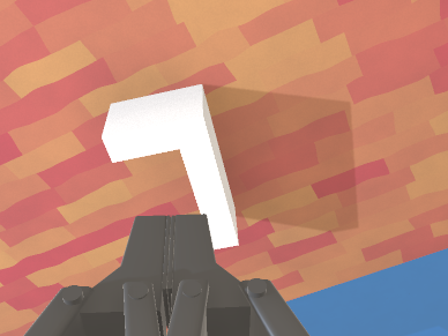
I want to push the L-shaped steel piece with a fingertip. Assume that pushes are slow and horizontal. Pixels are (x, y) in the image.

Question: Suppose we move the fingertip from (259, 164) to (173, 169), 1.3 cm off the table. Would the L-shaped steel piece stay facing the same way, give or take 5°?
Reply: No
